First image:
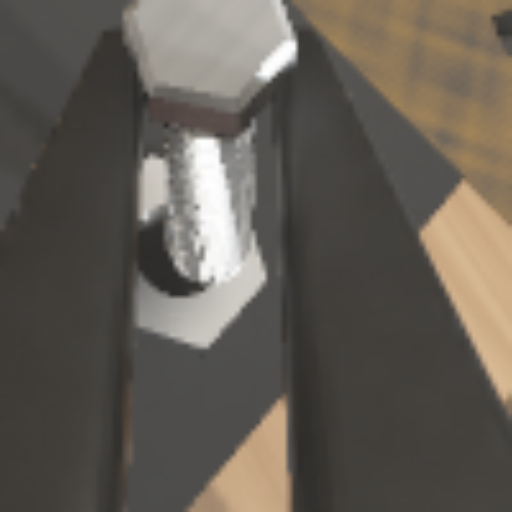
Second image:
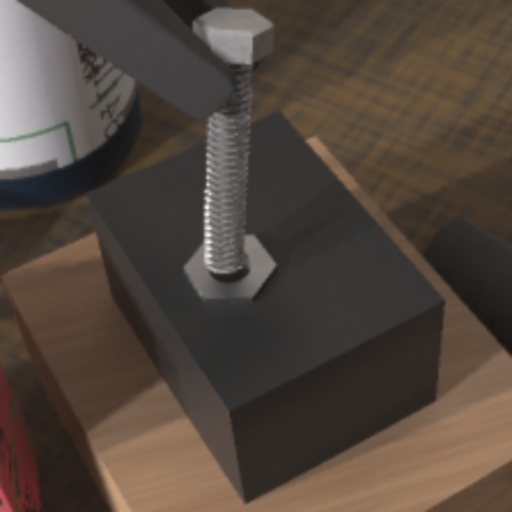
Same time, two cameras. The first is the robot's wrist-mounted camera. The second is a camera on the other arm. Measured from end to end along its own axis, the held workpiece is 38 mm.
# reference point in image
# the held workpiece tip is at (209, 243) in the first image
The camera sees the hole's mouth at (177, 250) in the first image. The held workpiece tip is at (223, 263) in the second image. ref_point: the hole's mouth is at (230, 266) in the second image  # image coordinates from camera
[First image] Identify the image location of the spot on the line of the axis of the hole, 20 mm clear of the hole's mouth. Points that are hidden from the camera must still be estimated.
(270, 151)

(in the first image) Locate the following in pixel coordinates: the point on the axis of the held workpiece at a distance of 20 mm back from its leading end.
(209, 139)

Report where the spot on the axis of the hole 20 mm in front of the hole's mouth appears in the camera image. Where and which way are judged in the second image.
(218, 172)

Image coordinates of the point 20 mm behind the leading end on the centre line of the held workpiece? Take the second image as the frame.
(228, 141)

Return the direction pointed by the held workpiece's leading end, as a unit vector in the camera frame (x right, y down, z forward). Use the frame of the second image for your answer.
[-0.11, 0.87, 0.49]

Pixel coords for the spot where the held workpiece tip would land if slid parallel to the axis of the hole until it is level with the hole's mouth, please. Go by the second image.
(225, 273)

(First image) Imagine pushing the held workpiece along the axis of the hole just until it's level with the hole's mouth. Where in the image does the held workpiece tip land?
(198, 254)

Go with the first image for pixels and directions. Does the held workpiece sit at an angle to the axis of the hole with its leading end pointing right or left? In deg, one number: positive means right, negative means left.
18.5

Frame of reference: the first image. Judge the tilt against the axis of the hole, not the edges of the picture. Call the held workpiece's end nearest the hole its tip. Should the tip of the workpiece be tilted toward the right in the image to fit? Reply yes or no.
no

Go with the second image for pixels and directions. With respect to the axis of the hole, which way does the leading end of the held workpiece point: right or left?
left
